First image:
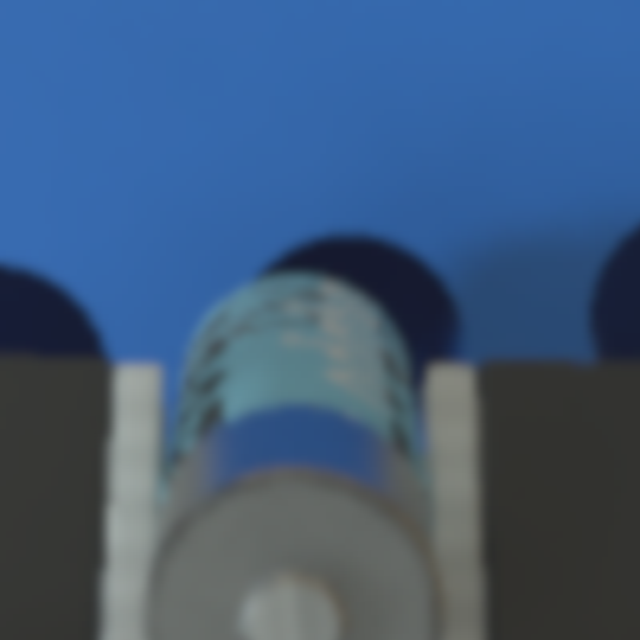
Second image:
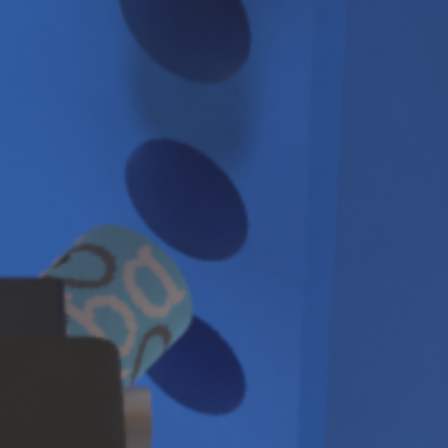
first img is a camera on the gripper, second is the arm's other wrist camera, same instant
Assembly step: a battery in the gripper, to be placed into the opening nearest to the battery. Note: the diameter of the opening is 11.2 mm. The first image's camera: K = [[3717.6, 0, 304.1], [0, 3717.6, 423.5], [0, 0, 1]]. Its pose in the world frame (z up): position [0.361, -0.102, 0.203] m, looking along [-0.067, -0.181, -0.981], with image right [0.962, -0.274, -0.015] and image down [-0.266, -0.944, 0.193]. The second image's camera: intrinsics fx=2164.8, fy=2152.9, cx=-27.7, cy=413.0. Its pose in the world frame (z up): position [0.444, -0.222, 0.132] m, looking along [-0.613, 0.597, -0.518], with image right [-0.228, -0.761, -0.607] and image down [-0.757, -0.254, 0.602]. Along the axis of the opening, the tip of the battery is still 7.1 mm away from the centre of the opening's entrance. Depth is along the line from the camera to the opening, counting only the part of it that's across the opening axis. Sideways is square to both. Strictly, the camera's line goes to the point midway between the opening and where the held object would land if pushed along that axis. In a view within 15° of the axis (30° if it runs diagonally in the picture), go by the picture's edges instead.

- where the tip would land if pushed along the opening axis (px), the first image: (298,359)
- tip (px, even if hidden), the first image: (295,386)
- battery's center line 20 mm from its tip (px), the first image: (295,475)
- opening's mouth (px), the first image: (349,348)
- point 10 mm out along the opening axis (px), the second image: (110,275)
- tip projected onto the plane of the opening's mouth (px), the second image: (189,227)
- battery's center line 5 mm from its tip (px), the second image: (98,317)
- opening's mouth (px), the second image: (185,200)
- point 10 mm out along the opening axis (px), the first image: (348,386)
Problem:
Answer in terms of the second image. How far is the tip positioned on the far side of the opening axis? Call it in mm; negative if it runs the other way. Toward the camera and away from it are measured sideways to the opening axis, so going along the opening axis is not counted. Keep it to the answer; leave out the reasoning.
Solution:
1.9
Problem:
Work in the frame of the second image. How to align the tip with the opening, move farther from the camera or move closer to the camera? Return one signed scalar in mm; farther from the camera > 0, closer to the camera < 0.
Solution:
-1.9
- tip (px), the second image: (136,279)
